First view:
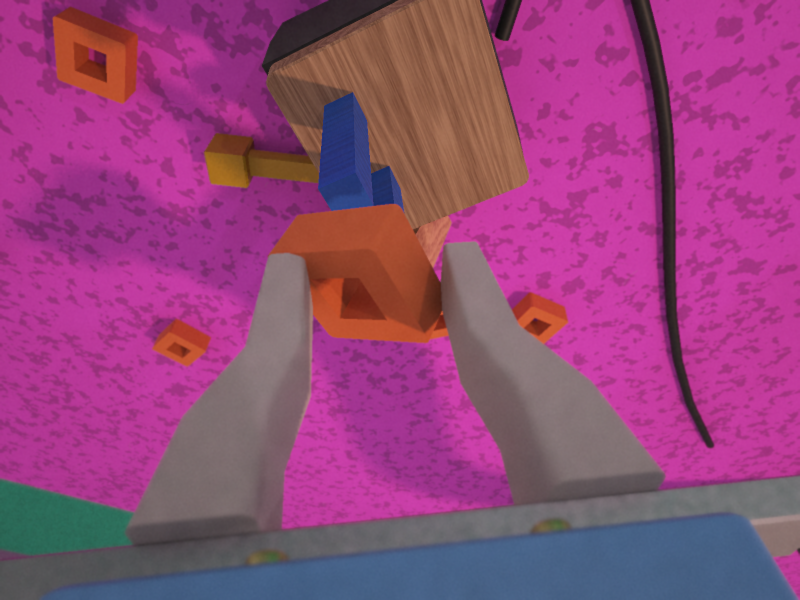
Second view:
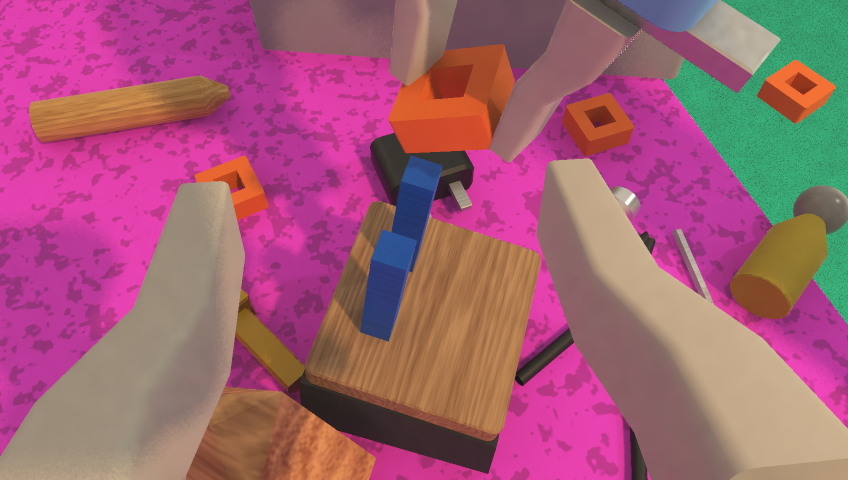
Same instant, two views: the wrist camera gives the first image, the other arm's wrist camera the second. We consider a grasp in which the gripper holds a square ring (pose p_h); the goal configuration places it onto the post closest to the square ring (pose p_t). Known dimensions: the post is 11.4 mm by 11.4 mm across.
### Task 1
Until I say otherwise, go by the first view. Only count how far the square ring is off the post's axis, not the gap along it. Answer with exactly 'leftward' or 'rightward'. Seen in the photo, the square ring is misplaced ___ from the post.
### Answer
rightward
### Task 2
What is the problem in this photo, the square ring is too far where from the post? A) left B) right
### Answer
B
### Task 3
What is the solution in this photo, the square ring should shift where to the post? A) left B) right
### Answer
A
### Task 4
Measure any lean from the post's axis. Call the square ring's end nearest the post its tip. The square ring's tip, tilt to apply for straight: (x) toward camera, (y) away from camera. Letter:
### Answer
y
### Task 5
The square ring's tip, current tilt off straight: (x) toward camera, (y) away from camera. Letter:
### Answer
x
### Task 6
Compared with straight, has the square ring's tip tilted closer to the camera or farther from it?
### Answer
Closer to the camera.
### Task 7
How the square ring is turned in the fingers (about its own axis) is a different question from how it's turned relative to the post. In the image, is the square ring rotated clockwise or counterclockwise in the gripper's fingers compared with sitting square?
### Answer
counterclockwise
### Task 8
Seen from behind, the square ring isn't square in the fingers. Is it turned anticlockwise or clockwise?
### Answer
anticlockwise
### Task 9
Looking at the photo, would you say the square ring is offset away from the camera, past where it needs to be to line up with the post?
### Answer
No
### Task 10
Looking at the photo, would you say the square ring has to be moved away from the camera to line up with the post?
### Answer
Yes
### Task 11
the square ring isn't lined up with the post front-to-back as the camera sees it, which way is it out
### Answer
forward, toward the camera
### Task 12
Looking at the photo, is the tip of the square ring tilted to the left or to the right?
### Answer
To the right.
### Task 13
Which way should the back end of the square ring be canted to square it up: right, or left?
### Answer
It should be canted right.
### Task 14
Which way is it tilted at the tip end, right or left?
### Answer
right
